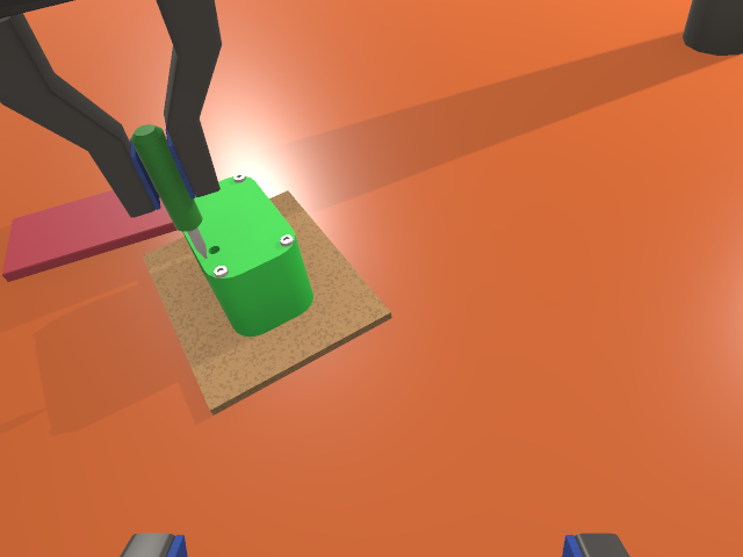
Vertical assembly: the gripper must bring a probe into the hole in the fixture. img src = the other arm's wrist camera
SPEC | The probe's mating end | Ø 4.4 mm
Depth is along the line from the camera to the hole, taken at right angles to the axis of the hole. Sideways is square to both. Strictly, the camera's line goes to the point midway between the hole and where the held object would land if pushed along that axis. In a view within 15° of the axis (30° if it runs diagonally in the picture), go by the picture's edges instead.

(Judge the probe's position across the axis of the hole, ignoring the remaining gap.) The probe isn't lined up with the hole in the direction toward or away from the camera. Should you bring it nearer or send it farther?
Farther
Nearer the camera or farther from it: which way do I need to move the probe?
Farther from it.
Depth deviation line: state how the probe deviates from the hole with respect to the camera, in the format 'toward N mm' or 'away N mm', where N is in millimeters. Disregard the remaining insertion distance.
toward 3.4 mm
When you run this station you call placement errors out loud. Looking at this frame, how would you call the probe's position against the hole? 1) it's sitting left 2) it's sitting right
1
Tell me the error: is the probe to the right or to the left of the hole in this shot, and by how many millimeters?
To the left, 4.4 millimeters
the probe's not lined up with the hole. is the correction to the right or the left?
to the right
